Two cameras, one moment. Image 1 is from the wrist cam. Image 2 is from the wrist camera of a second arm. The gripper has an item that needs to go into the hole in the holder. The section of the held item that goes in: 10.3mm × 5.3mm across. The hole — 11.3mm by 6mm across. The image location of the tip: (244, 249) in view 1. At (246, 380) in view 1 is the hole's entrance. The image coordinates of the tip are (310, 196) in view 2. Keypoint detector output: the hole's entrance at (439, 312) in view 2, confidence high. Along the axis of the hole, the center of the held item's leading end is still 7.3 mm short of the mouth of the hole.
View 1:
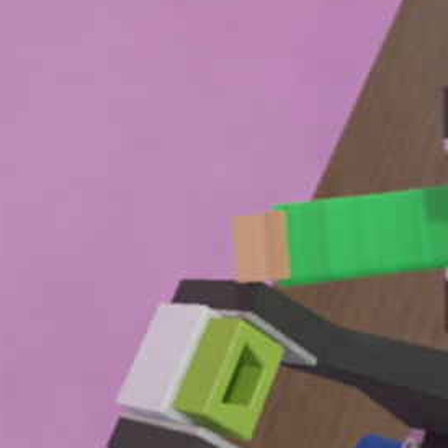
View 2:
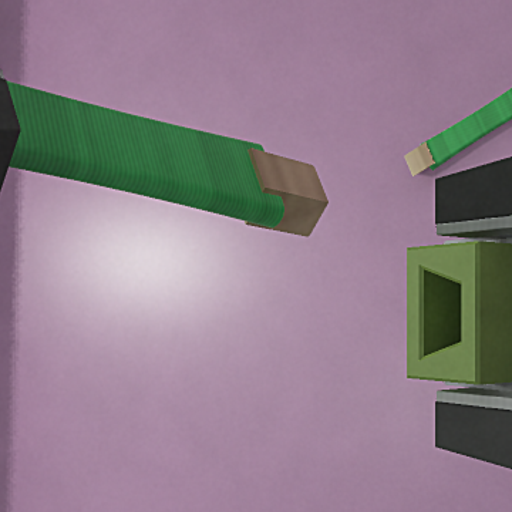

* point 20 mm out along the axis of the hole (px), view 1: (331, 392)
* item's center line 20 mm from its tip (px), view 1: (342, 238)
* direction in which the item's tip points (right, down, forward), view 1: [-0.70, 0.09, 0.71]
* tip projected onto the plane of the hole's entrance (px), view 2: (349, 200)
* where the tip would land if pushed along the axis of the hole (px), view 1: (216, 250)

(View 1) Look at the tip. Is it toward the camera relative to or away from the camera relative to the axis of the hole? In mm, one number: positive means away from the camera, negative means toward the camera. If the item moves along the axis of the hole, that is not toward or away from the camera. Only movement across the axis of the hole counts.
-8.4

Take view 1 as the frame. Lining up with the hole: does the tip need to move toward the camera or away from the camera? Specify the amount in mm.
away, 8.4 mm

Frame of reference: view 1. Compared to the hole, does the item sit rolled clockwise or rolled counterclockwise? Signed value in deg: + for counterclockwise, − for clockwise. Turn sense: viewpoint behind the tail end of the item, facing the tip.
32

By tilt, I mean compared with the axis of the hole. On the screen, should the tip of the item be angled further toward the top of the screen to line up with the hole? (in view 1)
Yes

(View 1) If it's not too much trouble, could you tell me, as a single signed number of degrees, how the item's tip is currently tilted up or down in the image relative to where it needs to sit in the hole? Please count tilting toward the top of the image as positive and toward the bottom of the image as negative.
-4°

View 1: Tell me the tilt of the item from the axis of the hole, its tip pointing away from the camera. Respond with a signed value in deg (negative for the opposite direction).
-4

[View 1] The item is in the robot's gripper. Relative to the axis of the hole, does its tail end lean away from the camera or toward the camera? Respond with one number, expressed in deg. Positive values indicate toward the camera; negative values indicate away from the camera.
-4

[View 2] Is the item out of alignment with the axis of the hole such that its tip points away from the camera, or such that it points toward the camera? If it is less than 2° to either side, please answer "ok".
ok

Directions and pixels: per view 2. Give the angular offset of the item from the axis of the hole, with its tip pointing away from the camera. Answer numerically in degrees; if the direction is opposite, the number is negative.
1
